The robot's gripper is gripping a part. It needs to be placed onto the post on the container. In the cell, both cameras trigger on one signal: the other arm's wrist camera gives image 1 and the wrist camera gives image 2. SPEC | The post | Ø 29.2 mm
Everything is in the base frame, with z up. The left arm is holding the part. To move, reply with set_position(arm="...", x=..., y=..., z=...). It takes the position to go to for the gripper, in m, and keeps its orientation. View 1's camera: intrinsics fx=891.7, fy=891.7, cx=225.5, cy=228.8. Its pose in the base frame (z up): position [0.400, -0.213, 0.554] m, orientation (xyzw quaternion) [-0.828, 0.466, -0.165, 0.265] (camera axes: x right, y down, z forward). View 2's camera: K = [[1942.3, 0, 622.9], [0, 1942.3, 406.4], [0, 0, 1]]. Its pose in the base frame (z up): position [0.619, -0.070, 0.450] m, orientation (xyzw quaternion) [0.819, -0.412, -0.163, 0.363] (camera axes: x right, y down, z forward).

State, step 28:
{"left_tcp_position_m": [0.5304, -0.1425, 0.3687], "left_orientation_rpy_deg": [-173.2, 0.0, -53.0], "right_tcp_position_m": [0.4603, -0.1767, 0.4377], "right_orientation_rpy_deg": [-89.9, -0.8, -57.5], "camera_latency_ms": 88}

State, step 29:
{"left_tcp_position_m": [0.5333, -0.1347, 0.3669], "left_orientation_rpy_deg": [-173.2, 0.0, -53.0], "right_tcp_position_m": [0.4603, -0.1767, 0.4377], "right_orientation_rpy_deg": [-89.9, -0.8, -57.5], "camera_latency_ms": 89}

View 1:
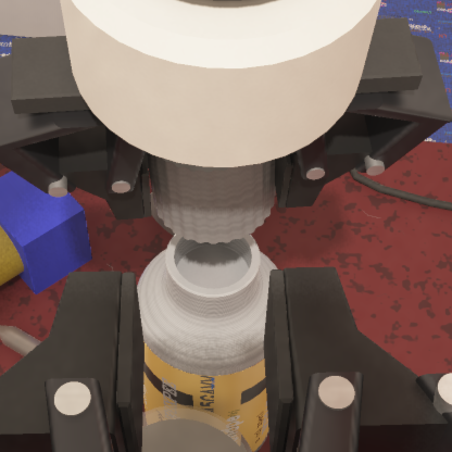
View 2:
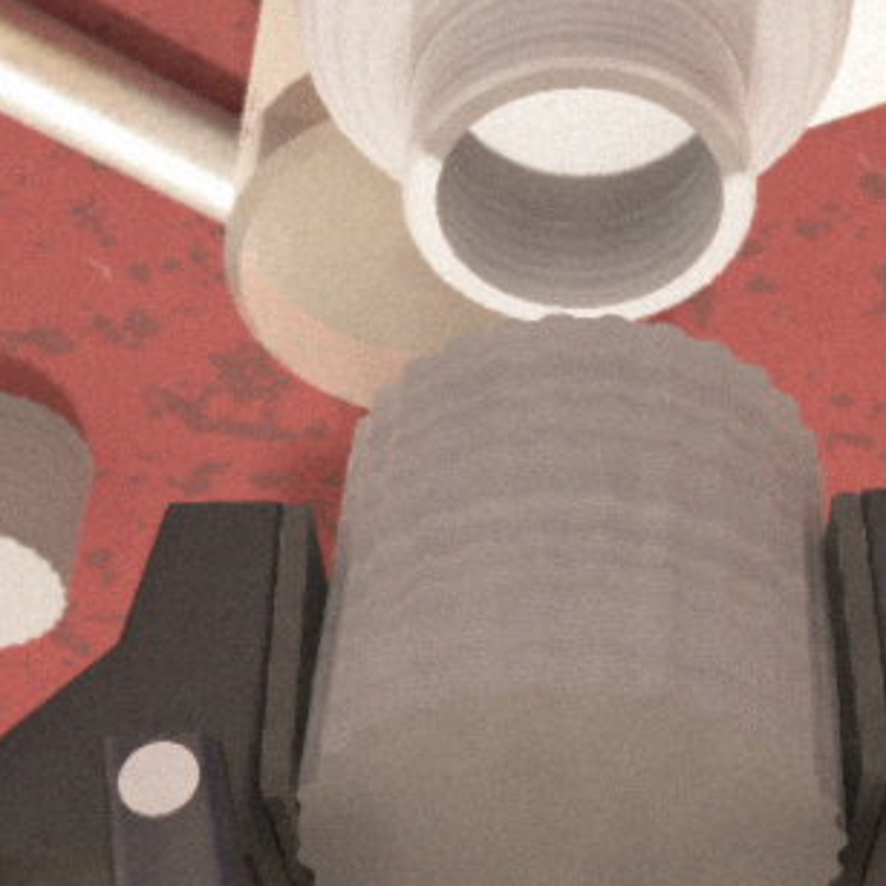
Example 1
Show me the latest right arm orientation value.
[-89.9, -0.8, -57.5]
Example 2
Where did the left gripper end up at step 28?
[0.5304, -0.1425, 0.3687]
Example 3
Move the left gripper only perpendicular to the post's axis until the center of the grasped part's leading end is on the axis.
set_position(arm="left", x=0.5334, y=-0.1347, z=0.3669)
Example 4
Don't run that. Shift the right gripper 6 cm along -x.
set_position(arm="right", x=0.4003, y=-0.1767, z=0.4377)
